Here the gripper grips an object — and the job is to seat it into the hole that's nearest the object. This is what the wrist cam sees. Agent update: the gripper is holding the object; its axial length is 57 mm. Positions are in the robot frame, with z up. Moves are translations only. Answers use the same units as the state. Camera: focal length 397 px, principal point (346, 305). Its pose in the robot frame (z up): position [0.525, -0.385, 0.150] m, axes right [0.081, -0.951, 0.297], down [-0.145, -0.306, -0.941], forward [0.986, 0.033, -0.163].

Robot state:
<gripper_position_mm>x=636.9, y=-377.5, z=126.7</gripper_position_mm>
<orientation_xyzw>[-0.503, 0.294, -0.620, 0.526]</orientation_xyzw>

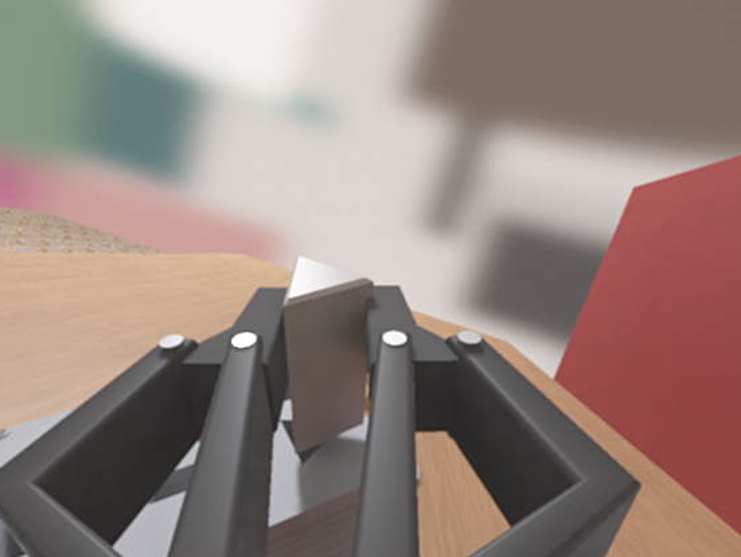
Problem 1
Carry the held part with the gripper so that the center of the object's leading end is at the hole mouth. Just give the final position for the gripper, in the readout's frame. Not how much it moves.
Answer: x=639.5, y=-375.1, z=121.5
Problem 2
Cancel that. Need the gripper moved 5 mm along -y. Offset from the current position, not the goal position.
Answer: x=0.0, y=-5.0, z=0.0
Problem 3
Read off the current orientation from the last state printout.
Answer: [-0.503, 0.294, -0.620, 0.526]
